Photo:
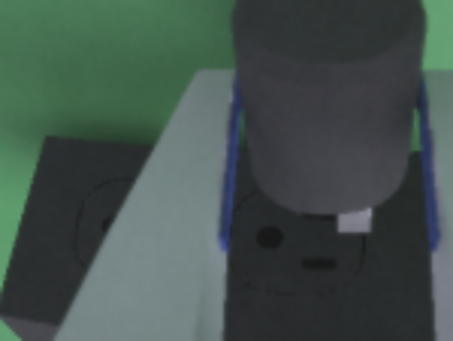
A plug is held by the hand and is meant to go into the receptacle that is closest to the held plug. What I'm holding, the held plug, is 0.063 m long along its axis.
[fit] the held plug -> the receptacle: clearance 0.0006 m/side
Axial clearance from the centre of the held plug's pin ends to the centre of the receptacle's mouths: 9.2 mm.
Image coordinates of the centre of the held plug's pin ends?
(329, 204)
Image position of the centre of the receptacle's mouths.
(296, 238)
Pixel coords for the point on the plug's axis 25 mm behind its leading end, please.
(329, 144)
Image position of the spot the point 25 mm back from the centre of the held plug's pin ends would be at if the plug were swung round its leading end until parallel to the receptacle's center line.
(329, 144)
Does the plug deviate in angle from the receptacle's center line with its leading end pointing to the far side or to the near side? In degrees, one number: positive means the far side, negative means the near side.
0
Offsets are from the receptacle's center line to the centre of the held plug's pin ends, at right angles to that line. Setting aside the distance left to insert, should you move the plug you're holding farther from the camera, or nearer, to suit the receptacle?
Nearer
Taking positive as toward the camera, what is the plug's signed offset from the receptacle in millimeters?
-3.6 mm
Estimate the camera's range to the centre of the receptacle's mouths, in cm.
17.0 cm
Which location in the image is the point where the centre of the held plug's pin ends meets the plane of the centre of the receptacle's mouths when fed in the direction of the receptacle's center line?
(329, 223)
